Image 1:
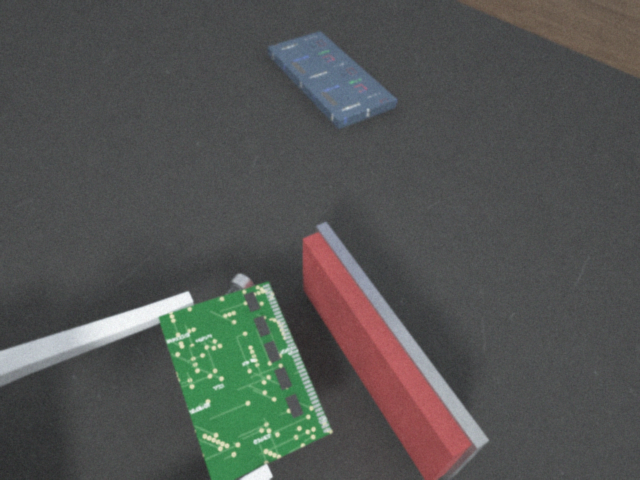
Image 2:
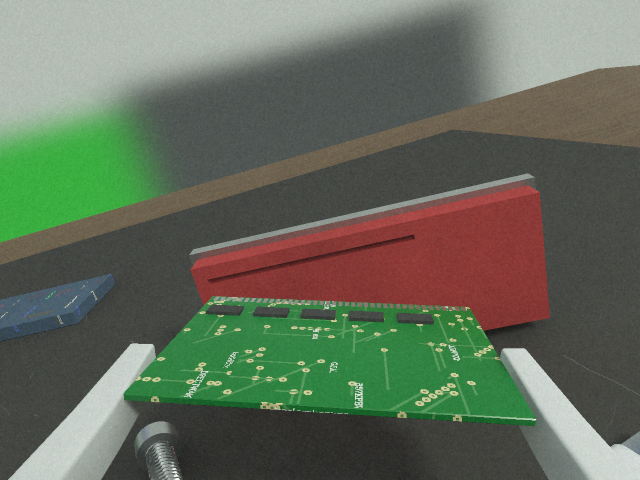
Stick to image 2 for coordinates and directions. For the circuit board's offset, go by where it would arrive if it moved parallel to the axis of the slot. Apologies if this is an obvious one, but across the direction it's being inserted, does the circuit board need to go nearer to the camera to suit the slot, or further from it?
nearer

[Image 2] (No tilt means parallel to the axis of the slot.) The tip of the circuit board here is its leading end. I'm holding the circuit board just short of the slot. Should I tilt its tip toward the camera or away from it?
Toward the camera.

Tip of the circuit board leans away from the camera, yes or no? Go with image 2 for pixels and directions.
Yes

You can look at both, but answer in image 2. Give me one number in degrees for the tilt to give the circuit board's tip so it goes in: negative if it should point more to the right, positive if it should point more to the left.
+4°

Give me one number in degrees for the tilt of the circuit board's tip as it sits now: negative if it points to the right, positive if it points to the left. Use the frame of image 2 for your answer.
-4°

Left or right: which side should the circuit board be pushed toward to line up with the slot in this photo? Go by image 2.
left

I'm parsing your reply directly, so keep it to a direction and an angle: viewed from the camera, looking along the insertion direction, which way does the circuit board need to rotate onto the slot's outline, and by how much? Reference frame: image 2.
counterclockwise 14°

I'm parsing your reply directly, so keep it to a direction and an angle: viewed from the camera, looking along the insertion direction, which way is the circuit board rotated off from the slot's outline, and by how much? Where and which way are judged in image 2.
clockwise 14°
